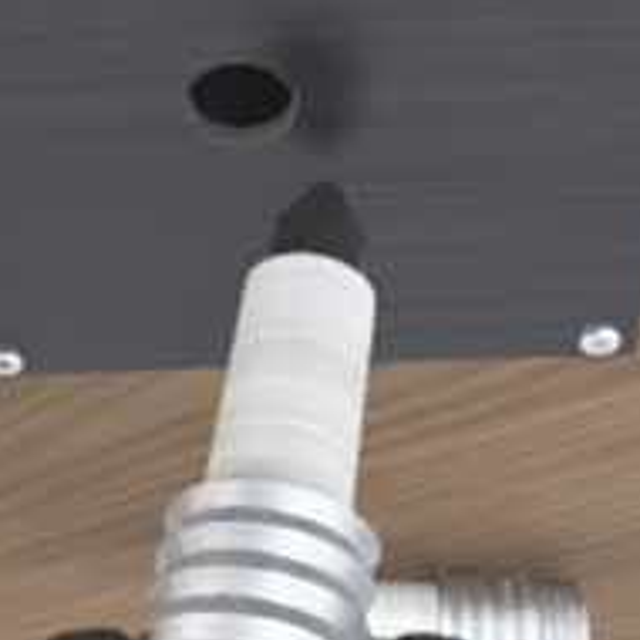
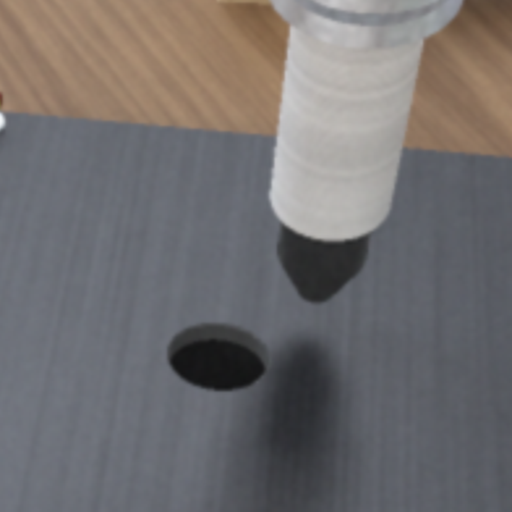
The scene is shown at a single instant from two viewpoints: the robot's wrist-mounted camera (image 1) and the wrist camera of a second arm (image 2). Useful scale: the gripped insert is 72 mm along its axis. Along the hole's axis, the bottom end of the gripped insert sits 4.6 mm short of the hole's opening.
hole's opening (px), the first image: (240, 105)
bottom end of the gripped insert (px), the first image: (325, 195)
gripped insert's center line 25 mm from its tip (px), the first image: (297, 372)
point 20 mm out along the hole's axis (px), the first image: (233, 240)
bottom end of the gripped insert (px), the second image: (315, 289)
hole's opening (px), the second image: (218, 356)
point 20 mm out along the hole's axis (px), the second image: (236, 221)
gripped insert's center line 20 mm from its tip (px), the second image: (336, 163)
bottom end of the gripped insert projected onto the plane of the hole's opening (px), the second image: (310, 318)
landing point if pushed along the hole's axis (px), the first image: (325, 166)

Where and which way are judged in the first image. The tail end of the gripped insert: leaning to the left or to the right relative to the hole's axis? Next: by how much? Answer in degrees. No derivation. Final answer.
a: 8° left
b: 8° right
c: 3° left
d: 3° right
a

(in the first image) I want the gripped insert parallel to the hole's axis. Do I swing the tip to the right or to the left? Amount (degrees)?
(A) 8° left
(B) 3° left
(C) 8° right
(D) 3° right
A

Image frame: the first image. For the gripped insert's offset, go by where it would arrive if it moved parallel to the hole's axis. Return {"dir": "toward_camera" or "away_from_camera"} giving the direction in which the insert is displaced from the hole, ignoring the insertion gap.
{"dir": "away_from_camera"}

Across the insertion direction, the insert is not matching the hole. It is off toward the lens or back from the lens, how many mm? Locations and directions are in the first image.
Back from the lens, 10.2 mm.

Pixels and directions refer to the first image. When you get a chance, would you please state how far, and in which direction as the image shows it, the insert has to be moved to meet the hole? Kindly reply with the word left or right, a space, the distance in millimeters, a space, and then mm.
left 10.1 mm

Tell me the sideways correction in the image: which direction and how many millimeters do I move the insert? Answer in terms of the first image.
Left, 10.1 mm

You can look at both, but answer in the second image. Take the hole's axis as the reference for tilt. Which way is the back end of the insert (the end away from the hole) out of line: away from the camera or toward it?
Toward it

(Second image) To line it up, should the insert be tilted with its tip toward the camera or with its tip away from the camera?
Tilt it 8° with its tip toward the camera.
